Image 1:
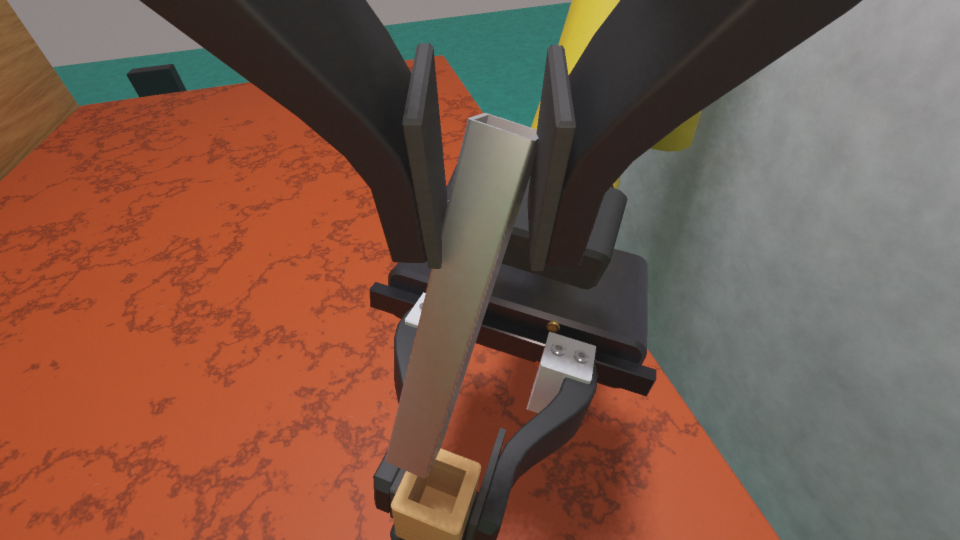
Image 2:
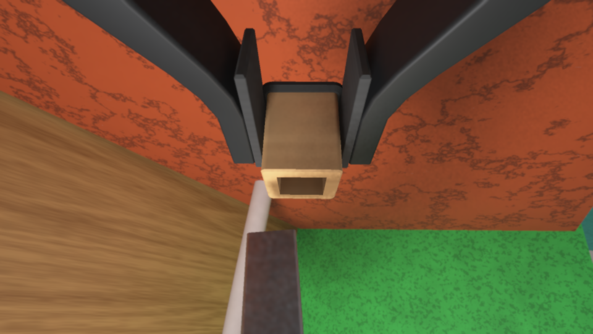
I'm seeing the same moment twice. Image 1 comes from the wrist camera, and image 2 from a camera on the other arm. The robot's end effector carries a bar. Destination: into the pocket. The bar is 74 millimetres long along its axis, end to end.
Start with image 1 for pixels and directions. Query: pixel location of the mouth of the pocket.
(437, 484)

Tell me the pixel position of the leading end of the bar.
(414, 452)

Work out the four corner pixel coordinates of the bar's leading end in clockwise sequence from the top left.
(403, 427), (442, 444), (426, 479), (384, 460)

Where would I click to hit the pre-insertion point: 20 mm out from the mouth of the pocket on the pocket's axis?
(439, 448)

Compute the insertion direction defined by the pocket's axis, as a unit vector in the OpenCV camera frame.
[-0.08, 0.72, 0.69]

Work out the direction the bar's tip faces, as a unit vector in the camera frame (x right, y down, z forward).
[-0.26, 0.85, 0.46]

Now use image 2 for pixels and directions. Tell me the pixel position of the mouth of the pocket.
(301, 186)

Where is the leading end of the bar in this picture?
(273, 242)

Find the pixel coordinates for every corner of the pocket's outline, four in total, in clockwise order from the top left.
(276, 177), (326, 177), (323, 195), (280, 194)

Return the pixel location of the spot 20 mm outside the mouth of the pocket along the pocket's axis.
(300, 278)

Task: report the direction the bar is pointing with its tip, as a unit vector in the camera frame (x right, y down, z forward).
[-0.07, -0.73, 0.68]

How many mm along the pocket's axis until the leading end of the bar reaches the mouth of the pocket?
13.0 mm

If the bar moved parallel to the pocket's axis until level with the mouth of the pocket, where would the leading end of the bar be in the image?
(276, 186)

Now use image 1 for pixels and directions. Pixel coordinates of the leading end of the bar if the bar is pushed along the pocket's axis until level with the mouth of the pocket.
(415, 475)

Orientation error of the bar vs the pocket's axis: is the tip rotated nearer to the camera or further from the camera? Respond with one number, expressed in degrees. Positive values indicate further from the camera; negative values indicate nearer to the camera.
-14

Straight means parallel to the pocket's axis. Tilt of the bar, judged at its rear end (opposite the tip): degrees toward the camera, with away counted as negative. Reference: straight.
-14°

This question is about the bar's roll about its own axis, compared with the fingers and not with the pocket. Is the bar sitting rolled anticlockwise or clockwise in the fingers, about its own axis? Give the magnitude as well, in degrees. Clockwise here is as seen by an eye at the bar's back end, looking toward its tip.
Clockwise, 15 degrees

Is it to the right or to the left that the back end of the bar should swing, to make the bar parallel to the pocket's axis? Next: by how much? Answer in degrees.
Left, 12 degrees

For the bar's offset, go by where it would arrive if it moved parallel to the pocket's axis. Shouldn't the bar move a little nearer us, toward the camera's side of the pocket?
Yes

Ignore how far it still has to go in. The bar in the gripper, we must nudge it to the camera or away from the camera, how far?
To the camera, 2.5 mm.

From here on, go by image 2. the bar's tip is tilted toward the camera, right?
no

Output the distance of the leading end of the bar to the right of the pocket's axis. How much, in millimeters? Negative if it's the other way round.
-6.0

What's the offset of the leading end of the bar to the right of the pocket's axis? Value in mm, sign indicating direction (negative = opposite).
-6.0
